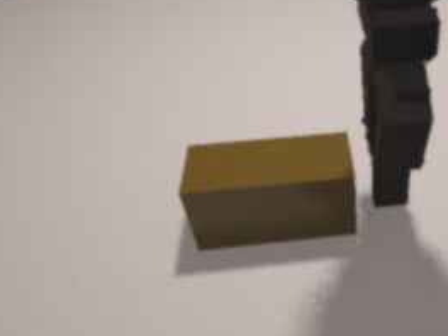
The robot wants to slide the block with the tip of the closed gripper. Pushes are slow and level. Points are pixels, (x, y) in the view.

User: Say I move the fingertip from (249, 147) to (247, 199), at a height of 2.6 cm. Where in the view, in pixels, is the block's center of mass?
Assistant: (274, 190)

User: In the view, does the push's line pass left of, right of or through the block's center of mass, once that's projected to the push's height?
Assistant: Left of it

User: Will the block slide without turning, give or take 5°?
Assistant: No.
